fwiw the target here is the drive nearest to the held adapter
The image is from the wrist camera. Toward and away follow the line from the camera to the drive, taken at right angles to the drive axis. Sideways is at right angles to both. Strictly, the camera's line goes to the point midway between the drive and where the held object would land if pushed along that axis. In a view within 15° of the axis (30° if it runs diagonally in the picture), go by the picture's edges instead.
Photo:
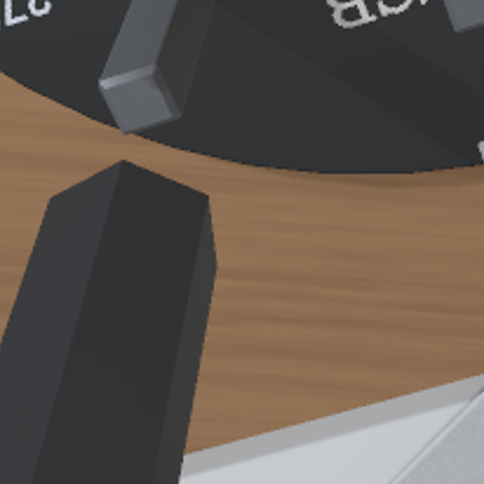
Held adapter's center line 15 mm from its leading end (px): (102, 360)
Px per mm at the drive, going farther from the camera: 9.0
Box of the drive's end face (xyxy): [102, 72, 174, 133]
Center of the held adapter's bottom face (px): (135, 230)
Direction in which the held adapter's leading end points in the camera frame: [0.00, -0.53, 0.85]
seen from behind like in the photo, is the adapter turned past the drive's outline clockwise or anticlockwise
anticlockwise
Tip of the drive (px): (138, 103)
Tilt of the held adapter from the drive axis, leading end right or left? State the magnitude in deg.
2 degrees left
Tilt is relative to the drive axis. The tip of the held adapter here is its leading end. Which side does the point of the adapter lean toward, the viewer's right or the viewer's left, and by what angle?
The viewer's left, 2°
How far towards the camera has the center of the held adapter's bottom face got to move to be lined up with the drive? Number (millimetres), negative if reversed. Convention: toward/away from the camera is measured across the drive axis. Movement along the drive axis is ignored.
-3.2
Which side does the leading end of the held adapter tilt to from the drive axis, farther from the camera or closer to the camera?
Closer
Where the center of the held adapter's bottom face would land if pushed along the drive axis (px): (179, 85)
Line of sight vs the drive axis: 30 degrees
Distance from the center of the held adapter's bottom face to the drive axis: 4.5 mm
